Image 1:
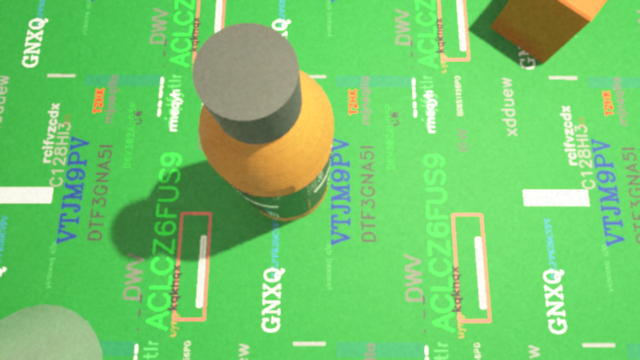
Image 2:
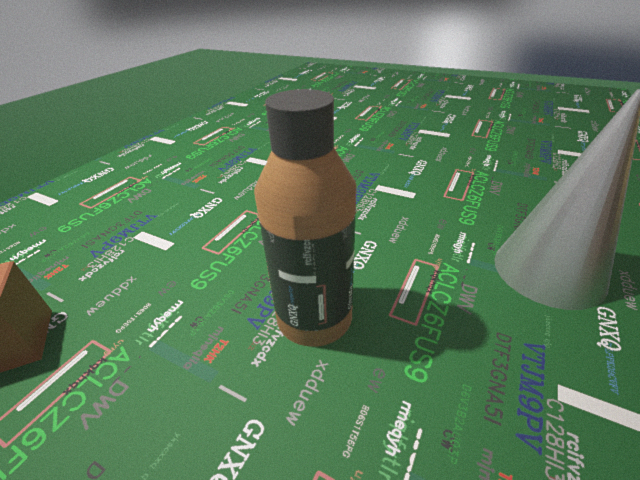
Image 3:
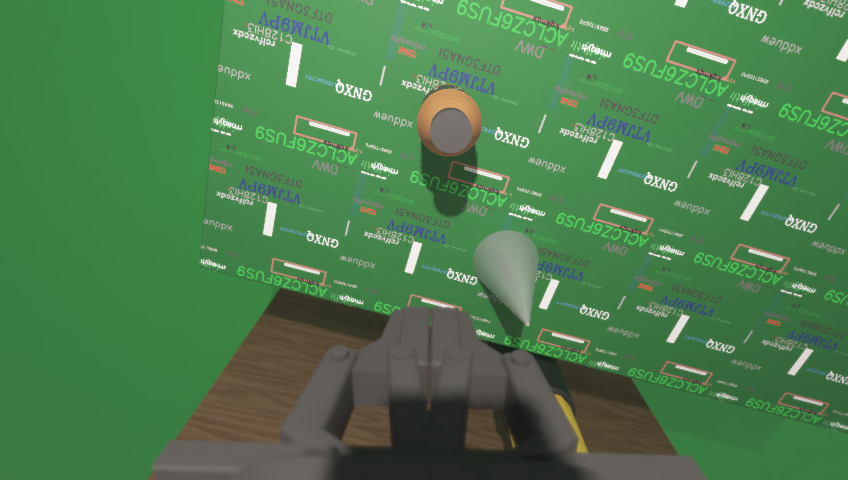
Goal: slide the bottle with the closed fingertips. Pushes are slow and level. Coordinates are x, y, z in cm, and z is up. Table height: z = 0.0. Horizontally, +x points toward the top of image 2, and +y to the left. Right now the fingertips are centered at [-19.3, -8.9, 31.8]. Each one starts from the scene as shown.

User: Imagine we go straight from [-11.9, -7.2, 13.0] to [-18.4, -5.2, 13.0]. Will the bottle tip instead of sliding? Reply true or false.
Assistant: true

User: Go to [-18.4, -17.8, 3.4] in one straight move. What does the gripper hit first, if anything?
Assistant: Nothing

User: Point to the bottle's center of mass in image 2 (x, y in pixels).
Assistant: [309, 245]

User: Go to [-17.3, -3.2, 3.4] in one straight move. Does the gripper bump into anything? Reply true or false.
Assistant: true
